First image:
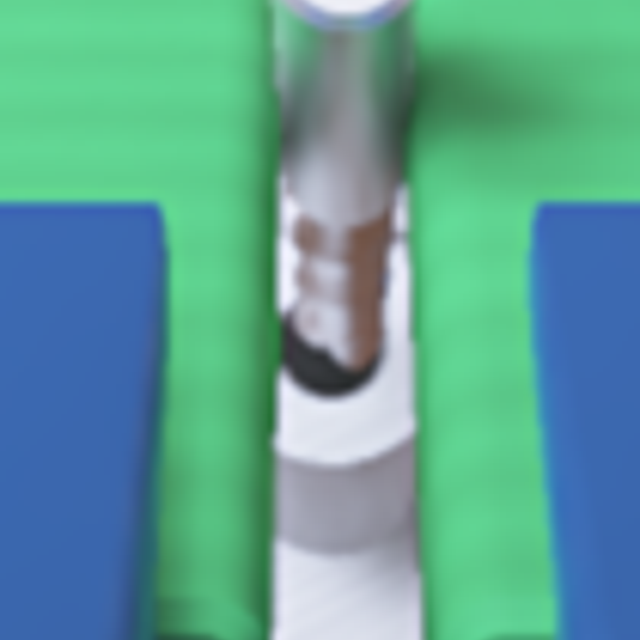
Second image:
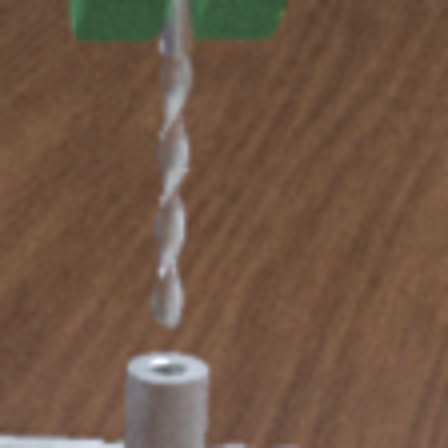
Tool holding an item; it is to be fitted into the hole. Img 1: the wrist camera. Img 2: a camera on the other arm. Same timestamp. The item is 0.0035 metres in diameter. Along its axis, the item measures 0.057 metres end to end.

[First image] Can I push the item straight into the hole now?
Yes. It's lined up and straight, so push it straight in.
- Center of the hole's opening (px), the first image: (331, 343)
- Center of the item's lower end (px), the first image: (341, 326)
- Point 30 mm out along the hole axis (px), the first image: (334, 205)
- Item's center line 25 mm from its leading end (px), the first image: (343, 207)
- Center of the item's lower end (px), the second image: (165, 321)
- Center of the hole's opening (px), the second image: (167, 368)
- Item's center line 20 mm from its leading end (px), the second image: (172, 151)
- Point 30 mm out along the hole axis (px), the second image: (176, 114)
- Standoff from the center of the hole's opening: 6 mm
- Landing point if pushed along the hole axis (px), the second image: (164, 367)
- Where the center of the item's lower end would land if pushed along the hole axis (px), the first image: (340, 347)

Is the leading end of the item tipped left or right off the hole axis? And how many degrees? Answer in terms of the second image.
0 deg
